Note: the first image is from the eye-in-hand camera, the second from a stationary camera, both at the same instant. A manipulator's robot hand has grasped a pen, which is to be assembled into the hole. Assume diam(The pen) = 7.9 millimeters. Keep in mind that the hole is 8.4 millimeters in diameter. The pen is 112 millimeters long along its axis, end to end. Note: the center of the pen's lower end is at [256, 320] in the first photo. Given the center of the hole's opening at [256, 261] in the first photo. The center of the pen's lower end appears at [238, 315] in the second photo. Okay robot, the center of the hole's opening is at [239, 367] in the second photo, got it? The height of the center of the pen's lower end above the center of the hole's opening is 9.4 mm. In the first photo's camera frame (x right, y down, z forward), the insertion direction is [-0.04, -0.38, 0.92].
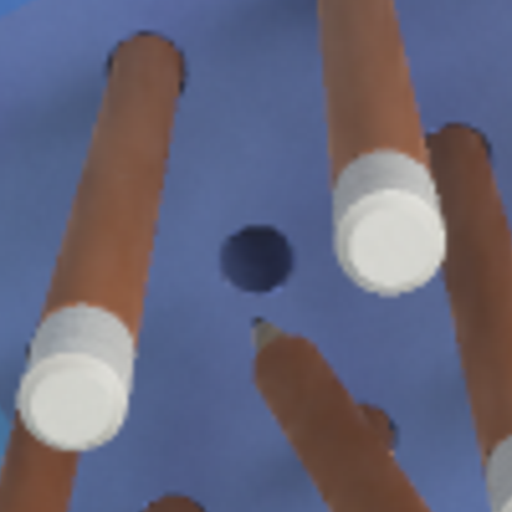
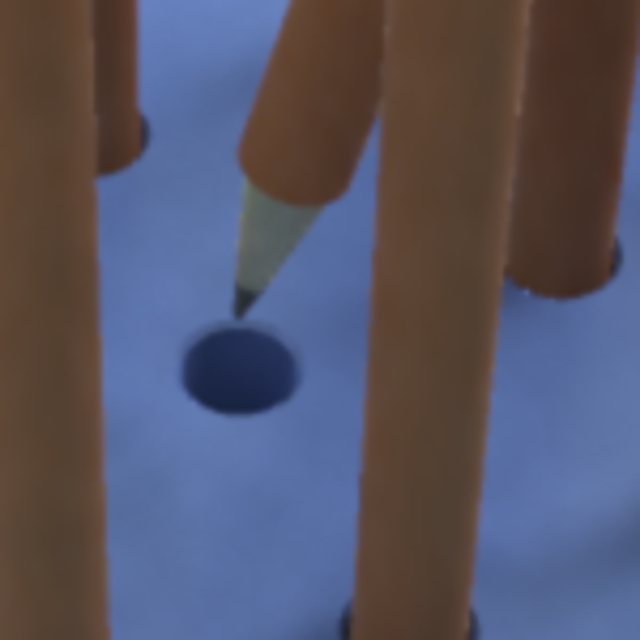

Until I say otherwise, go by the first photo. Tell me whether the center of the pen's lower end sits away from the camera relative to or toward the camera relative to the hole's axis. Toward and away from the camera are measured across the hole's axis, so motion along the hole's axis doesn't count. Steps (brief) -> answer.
The first photo: leading end at [256, 320], hole at [256, 261]
The second photo: leading end at [238, 315], hole at [239, 367]
Let g be the gap along the axis, d the offset away from the first photo's camera, and s the offset to the right in the first photo
s ≈ 0.1 mm
In the first photo it looks 6.7 mm out along the axis: 0.35 g + 0.94 d = 6.7
In the second photo it looks 3.6 mm out along the axis: 0.67 g - 0.74 d - 0.05 s = 3.6
Solving: g = 9.4 mm, d = 3.6 mm
Answer: Away

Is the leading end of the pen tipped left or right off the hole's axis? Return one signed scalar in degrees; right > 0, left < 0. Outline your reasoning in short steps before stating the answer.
Leading end at [256, 320]
30 mm back along its center line: [322, 423]
If it were straight, that would be at [253, 431]
The difference has a component of 69.5 px right
At about 9.85 px/mm, that's 69.5 / 9.85 = 7.1 mm
Its tail end leans asin(7.1 / 30) = 14° that way, so its leading end points left
Answer: -14

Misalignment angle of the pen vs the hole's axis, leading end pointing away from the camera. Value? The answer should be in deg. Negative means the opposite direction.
1
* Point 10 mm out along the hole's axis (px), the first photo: [256, 292]
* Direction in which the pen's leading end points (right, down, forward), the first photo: [-0.28, -0.36, 0.89]
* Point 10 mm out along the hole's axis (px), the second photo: [240, 271]
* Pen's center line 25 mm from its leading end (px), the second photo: [335, 54]
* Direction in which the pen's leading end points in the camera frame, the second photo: [-0.24, 0.63, 0.74]
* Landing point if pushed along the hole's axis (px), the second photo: [236, 405]
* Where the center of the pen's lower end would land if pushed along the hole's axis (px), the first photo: [257, 290]

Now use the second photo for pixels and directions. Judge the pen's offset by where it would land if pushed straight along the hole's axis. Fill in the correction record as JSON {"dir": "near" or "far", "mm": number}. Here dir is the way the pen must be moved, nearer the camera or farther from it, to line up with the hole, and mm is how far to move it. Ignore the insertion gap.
{"dir": "far", "mm": 3.6}

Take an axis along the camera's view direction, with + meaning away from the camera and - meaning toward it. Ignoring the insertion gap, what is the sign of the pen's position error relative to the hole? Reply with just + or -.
-
